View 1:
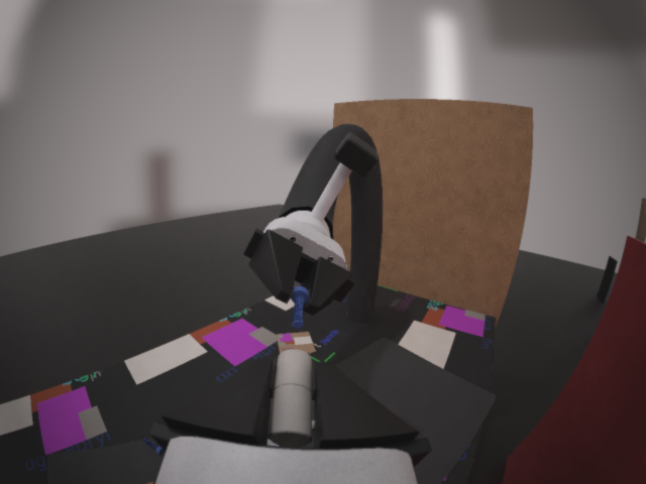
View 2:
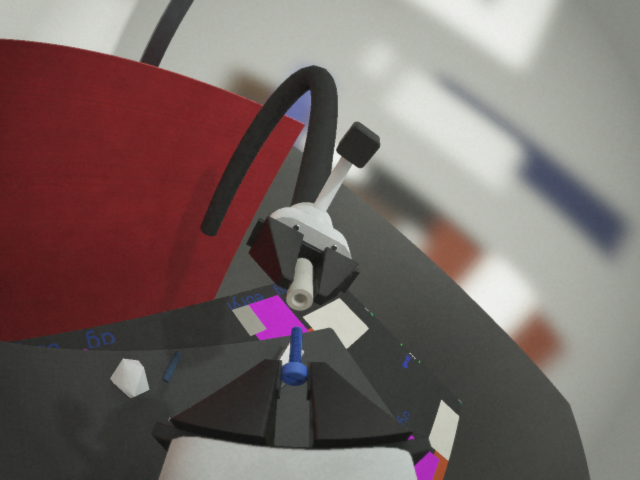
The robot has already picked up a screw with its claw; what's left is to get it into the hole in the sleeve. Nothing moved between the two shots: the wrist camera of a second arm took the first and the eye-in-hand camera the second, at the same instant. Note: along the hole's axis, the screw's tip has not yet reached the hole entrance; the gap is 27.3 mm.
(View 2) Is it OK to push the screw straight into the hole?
Yes. It's lined up and straight, so push it straight in.
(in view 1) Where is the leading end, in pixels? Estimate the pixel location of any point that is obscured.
(297, 325)
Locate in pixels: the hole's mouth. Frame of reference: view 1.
(294, 360)
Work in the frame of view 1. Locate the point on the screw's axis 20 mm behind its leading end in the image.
(298, 304)
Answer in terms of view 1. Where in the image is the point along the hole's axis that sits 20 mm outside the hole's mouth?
(296, 333)
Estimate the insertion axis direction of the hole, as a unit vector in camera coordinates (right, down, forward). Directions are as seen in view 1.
[0.03, 0.36, -0.93]
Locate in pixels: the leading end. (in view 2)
(296, 330)
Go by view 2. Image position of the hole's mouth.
(299, 300)
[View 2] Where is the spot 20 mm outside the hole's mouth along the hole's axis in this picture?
(298, 320)
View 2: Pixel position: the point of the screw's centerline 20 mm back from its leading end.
(295, 358)
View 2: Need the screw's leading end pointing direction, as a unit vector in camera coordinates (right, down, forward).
[-0.02, -0.35, 0.94]
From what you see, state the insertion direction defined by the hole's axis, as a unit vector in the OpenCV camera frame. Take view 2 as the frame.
[-0.02, -0.35, 0.94]
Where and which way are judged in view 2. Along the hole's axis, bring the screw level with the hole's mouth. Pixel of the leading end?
(298, 300)
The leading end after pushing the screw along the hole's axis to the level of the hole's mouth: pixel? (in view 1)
(295, 361)
